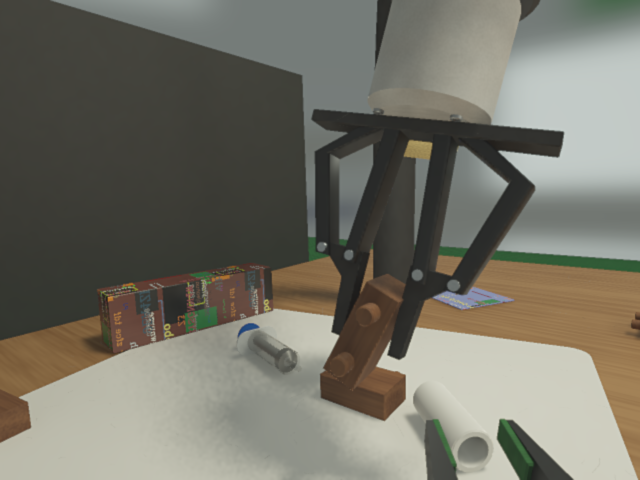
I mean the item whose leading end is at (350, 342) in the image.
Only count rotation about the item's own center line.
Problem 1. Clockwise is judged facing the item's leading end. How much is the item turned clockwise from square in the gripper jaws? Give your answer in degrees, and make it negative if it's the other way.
15
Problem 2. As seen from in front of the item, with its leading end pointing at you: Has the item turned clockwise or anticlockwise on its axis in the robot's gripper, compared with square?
Clockwise
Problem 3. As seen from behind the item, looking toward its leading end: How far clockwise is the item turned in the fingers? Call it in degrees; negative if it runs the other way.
-15
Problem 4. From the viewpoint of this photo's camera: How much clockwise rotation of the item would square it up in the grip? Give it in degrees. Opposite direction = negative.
-15
